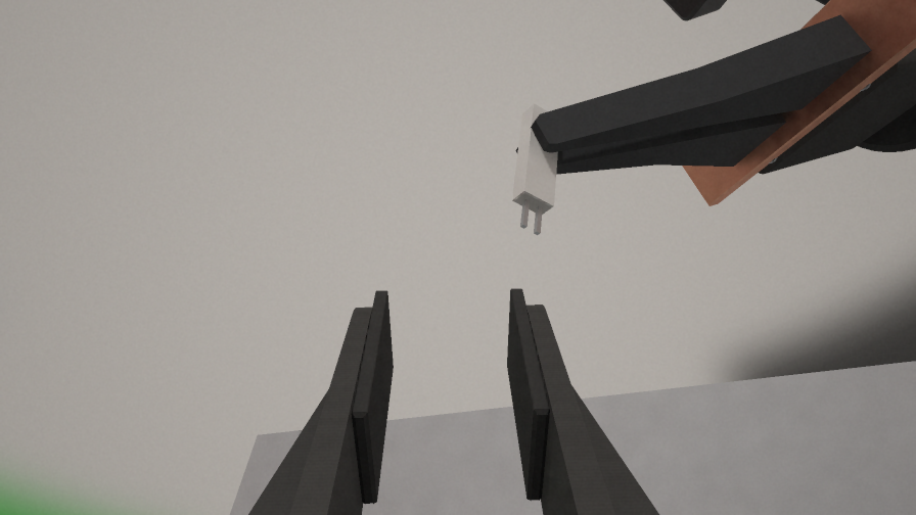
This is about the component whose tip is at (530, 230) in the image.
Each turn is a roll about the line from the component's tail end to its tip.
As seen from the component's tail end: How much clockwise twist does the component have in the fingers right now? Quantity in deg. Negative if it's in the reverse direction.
-13
